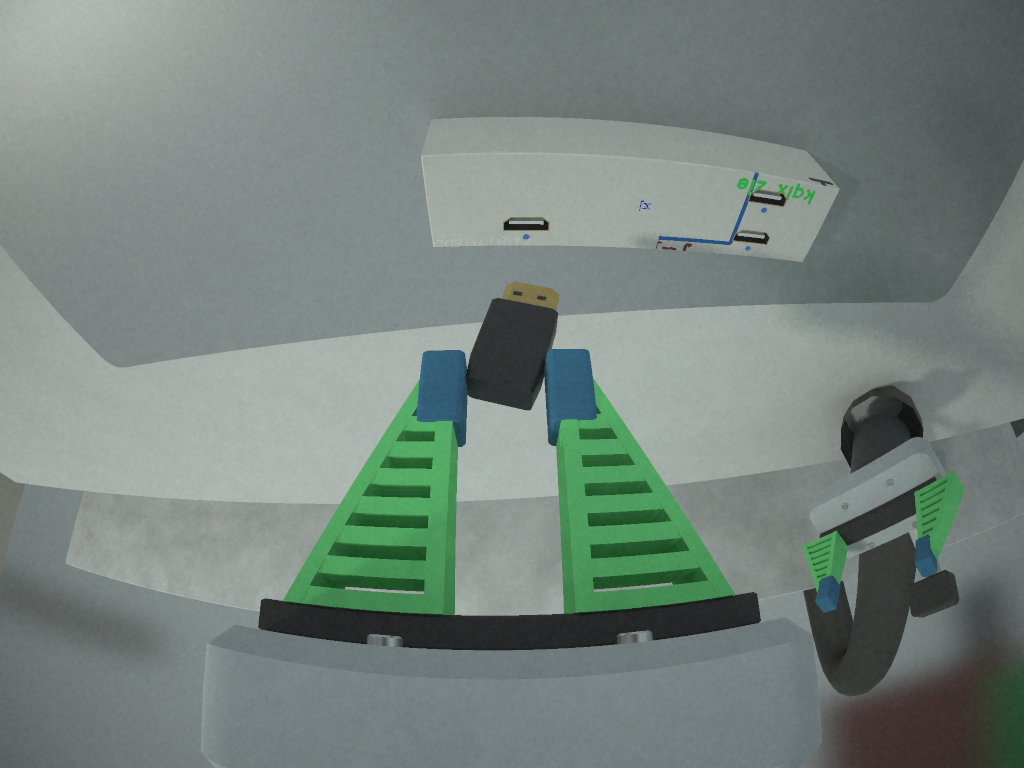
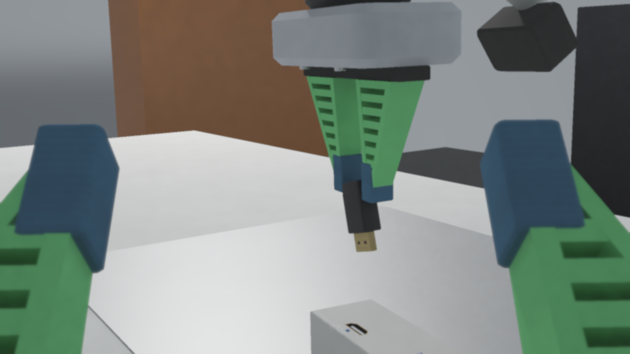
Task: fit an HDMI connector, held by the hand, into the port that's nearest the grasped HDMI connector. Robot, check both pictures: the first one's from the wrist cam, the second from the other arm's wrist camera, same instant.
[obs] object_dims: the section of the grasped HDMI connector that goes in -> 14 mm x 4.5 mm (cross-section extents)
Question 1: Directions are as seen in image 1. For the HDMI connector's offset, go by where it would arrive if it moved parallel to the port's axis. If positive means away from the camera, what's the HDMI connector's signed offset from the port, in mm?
-6 mm
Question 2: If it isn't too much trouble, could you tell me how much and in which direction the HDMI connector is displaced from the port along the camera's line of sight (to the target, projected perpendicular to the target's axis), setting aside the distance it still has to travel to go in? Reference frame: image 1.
6 mm toward the camera
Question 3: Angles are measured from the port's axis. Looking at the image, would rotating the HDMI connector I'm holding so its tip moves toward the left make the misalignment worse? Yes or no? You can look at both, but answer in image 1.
No
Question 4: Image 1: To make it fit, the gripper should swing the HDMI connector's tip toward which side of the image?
Left
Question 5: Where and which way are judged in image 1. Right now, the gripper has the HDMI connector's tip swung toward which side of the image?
Right
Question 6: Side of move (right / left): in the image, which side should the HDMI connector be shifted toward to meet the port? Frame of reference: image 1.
Left
